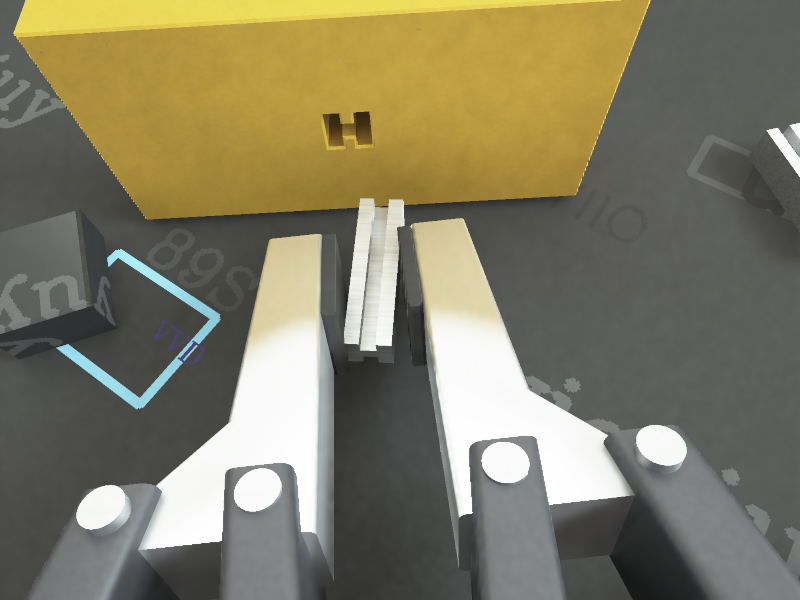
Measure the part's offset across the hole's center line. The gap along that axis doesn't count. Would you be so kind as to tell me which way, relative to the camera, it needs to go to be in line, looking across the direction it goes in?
Toward the camera
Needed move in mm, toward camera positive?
9 mm
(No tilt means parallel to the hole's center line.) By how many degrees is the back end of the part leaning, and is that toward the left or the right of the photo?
7°, toward the left.
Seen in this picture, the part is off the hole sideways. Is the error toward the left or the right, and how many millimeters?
Toward the right, 5 mm
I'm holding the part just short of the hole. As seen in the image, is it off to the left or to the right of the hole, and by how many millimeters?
To the right, 5 mm
